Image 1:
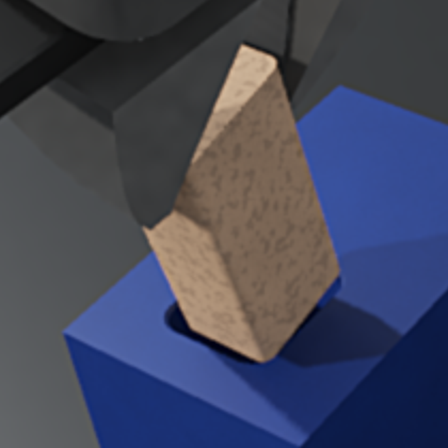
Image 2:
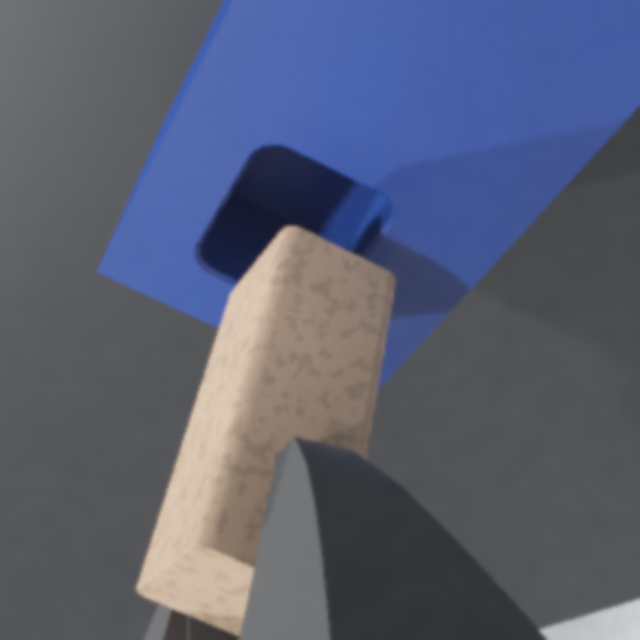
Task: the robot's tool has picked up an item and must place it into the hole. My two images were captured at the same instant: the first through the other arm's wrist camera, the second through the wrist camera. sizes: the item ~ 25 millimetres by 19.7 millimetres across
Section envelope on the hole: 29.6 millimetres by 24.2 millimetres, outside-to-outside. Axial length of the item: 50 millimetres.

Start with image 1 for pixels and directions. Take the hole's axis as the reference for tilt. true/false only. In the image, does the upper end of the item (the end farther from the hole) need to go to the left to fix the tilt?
false
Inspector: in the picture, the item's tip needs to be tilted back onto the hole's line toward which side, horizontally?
Left
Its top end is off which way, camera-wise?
Toward the camera.
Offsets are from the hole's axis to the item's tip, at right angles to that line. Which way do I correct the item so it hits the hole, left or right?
left
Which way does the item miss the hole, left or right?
right
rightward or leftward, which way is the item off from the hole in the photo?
rightward
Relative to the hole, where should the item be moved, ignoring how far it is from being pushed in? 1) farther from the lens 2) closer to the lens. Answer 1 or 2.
1
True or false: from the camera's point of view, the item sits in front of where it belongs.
True
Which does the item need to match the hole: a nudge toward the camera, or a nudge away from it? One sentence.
It needs a nudge away from the camera.
